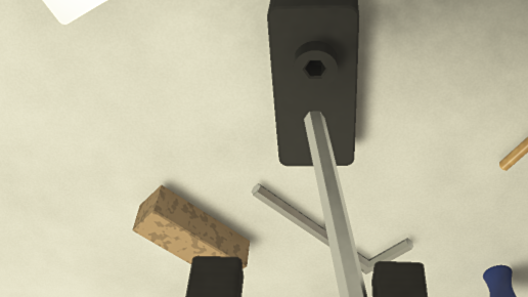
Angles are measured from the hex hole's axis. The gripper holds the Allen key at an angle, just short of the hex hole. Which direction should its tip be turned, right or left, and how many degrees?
Right, 9 degrees
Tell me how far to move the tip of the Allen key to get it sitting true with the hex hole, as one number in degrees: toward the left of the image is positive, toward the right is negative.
-9°
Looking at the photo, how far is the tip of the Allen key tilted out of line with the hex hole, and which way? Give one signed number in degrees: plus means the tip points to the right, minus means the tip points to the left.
-9°
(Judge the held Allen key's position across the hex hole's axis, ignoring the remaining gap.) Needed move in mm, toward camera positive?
3.2 mm
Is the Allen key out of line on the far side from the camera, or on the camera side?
On the far side from the camera, 3.2 mm.
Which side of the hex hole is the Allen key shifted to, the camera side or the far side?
The far side, 3.2 mm.
